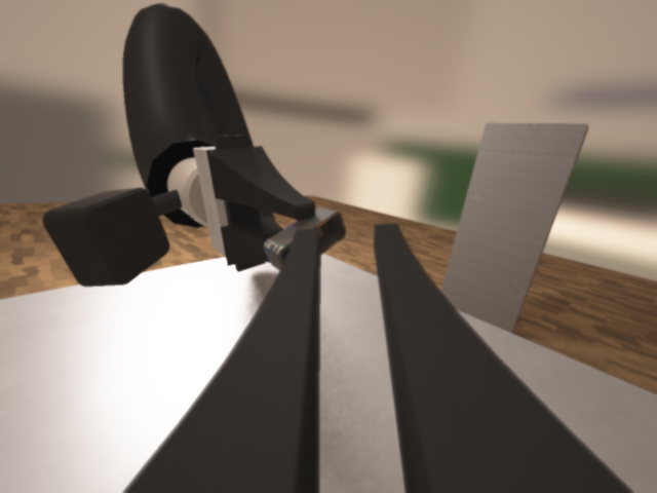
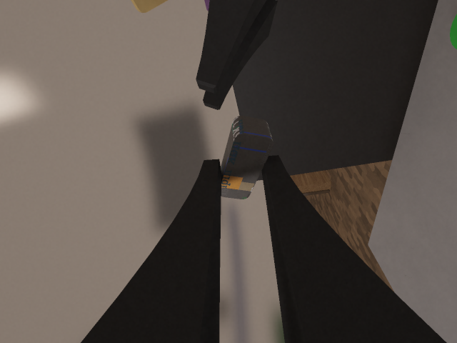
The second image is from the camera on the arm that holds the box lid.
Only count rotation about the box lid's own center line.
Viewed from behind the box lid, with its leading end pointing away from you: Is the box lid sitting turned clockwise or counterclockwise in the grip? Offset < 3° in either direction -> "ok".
Clockwise
